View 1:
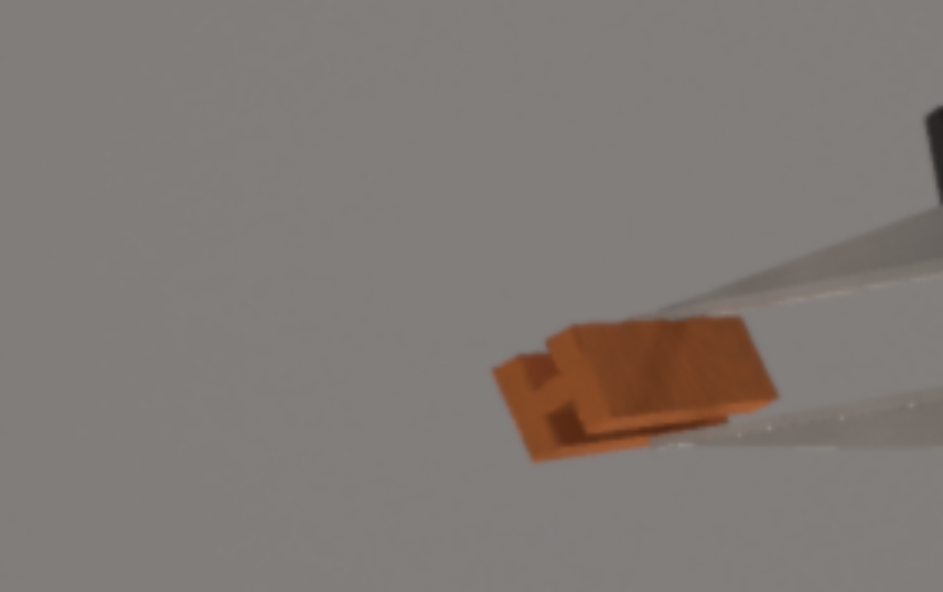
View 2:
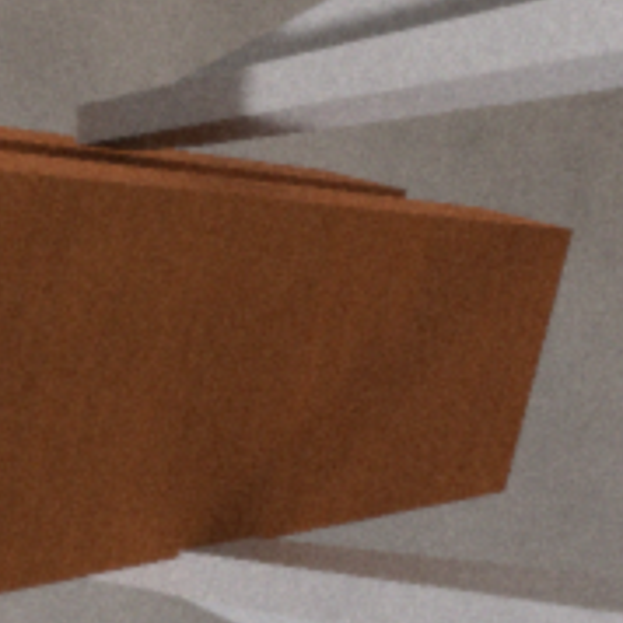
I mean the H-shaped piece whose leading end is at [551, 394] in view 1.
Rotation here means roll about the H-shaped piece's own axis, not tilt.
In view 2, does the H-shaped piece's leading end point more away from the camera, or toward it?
Away
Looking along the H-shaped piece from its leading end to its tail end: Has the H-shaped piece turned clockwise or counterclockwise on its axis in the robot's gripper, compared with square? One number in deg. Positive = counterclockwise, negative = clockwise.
16
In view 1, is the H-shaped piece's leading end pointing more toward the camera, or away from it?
Toward
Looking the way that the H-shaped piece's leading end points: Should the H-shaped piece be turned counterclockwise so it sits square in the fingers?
Yes
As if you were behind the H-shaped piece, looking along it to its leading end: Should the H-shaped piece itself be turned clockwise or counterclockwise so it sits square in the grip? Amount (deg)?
Counterclockwise, 16°
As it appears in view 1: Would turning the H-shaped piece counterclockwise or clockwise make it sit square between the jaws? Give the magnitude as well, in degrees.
Clockwise, 16°
